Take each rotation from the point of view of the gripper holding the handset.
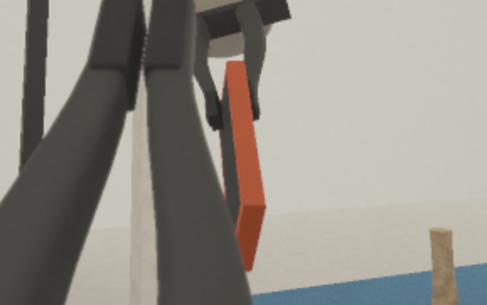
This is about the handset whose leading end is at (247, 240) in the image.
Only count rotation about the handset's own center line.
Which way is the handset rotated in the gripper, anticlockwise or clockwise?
anticlockwise
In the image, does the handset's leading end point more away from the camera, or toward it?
toward
